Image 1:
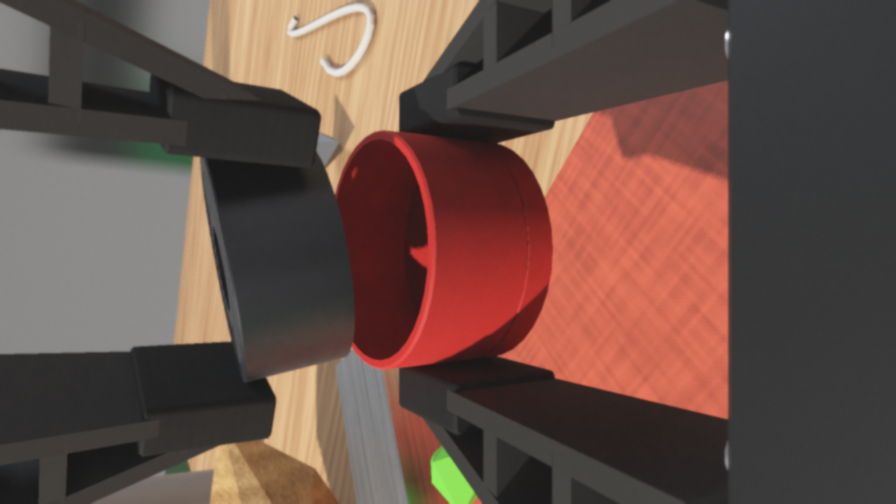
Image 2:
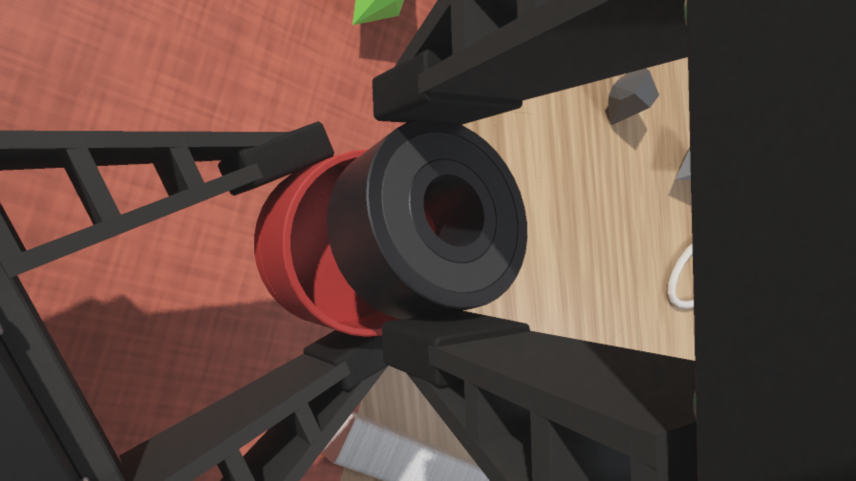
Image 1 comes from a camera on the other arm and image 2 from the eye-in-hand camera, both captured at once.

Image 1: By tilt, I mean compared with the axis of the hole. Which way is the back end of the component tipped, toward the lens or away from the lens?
Away from the lens
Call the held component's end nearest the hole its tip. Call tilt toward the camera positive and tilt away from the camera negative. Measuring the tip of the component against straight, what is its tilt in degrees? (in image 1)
+8.9°
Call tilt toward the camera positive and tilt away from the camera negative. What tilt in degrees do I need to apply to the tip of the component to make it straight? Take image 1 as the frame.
-8.9°
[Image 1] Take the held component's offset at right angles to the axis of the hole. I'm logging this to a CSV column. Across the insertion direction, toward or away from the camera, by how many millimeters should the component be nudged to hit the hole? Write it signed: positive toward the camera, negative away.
5.0
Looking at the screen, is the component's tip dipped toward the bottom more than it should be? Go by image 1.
No
